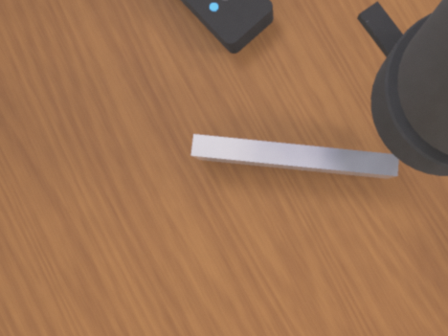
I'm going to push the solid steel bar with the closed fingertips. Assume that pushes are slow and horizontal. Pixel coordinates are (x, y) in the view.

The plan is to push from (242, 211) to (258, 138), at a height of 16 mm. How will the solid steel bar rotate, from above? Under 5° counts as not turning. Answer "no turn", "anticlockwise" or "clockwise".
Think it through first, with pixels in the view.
In the view, it goes mostly up.
The center of mass is at (294, 157).
The push's line passes left of the center of mass.
Pushing up, left of the center of mass, turns it clockwise.
Answer: clockwise
